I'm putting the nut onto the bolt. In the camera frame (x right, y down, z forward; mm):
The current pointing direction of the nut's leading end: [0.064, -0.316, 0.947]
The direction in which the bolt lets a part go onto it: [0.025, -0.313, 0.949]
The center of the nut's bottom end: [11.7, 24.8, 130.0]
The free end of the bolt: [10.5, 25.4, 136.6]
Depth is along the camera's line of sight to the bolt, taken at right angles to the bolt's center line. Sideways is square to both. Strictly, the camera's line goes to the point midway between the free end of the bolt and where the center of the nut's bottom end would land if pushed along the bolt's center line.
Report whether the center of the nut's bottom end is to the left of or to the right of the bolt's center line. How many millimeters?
Right, 1.7 mm
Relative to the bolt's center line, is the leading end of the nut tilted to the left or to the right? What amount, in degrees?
Right, 2°
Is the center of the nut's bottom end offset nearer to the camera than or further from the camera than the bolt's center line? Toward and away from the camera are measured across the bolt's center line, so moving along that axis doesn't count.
Nearer
